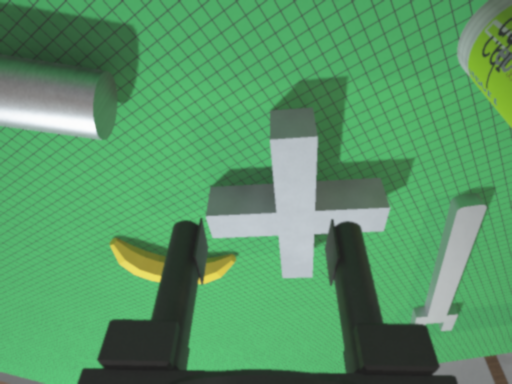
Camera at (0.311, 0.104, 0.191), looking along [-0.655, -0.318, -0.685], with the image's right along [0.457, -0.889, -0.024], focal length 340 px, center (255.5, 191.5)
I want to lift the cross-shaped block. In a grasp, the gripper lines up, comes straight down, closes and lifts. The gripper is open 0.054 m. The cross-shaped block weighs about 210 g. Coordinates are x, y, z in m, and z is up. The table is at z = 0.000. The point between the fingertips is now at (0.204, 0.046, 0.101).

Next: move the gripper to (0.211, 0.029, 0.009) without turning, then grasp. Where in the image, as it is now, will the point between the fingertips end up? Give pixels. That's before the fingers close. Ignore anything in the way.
(296, 116)

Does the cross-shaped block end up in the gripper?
Yes

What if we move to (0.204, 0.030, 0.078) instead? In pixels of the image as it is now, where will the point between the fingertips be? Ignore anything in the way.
(293, 205)

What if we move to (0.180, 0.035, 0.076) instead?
(262, 224)

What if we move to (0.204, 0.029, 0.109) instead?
(299, 258)
